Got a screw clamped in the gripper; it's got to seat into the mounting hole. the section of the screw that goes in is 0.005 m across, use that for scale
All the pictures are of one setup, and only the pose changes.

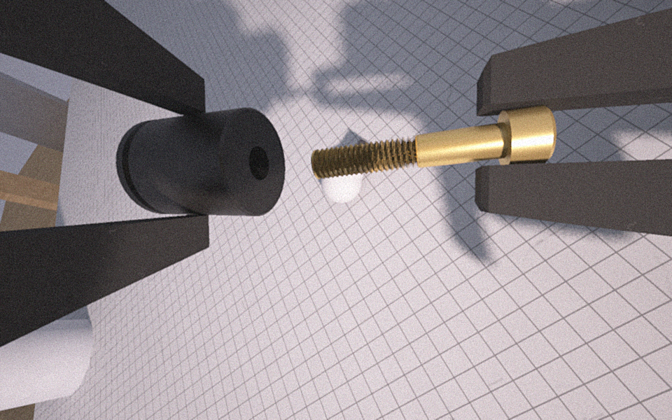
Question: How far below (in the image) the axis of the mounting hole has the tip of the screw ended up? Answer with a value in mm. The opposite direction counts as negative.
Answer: 0.7
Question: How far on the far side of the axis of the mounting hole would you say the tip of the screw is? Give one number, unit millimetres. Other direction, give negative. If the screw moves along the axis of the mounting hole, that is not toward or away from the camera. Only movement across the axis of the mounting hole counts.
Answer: -1.0
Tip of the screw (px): [316, 164]

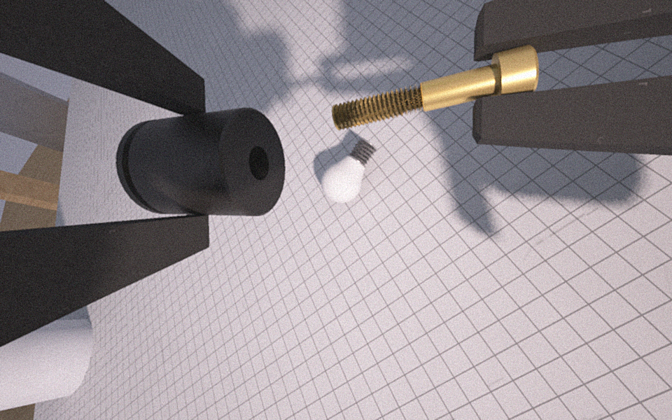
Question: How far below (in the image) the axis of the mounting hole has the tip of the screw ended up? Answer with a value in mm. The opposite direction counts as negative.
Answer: -7.1
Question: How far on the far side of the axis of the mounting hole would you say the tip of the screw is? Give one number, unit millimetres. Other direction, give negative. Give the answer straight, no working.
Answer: 9.7
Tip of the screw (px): [335, 117]

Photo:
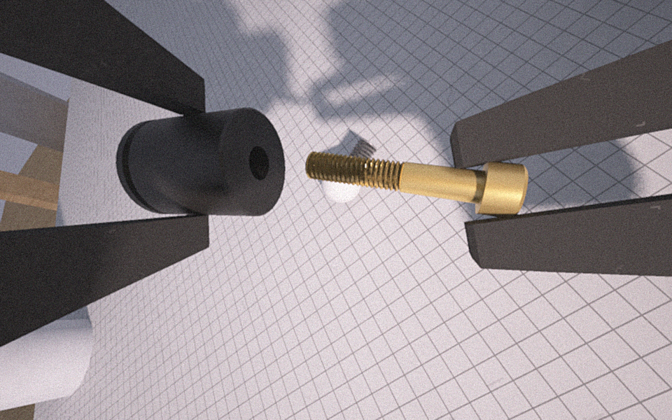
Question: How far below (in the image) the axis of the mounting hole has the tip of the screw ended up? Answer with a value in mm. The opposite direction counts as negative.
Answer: 0.8
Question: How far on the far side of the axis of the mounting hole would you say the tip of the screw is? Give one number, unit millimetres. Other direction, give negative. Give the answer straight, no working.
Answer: 1.6
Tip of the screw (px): [311, 165]
